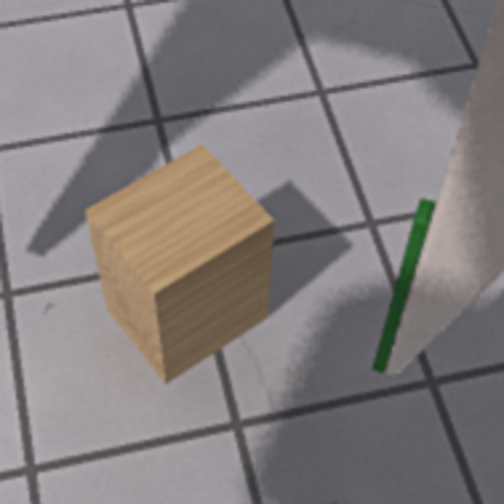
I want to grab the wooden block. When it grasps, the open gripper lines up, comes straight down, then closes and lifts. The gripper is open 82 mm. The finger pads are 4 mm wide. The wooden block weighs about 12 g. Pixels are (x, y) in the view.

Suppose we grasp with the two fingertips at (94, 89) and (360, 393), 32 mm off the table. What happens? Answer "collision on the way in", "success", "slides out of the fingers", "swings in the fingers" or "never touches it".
success
